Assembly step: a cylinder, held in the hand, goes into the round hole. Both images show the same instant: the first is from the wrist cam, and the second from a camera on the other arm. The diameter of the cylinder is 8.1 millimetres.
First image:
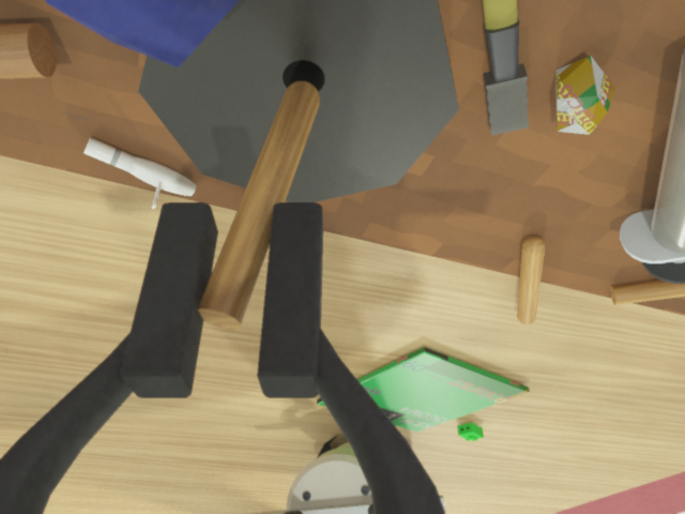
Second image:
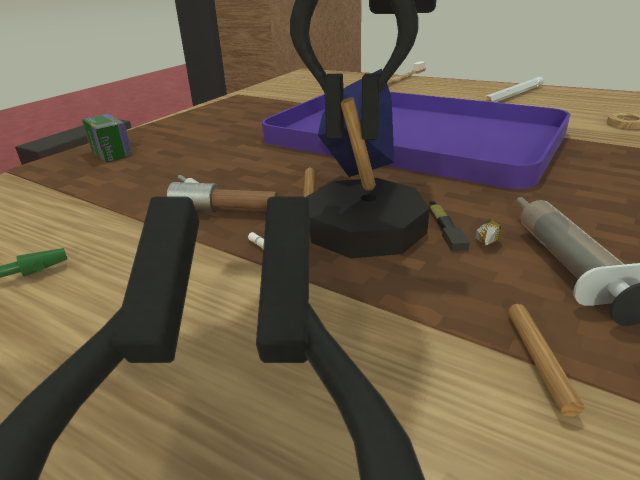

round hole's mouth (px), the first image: (303, 78)
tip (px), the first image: (306, 87)
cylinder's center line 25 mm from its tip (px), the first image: (274, 172)
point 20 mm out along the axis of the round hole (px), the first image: (299, 137)
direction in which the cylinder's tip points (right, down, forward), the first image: [0.23, -0.84, 0.48]
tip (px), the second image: (370, 189)
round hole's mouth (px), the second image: (368, 197)
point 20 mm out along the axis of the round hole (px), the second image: (369, 168)
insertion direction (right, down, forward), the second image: [0.04, 0.86, 0.51]
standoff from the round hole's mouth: 5.0 mm
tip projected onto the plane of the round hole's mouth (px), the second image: (370, 197)
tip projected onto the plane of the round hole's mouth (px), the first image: (307, 74)

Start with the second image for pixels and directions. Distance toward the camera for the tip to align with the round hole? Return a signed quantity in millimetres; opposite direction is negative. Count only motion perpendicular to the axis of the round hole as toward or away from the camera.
1.2

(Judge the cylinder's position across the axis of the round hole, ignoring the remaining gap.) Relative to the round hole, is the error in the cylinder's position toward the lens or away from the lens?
Away from the lens

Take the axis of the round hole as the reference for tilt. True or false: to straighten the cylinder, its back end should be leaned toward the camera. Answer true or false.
false

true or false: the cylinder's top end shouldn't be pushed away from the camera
false

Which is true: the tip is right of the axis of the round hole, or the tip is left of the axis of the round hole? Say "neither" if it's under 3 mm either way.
neither

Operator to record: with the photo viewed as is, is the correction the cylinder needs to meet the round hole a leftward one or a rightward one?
Leftward

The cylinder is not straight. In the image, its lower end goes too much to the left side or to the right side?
right

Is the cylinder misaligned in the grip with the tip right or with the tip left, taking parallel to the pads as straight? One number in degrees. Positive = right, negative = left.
13
